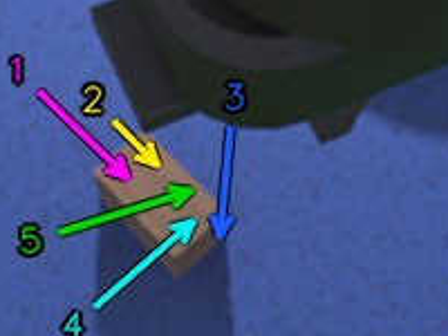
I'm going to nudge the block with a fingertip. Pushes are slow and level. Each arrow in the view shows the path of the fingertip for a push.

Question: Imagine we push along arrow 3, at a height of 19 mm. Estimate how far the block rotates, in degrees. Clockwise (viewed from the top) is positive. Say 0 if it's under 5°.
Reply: 20
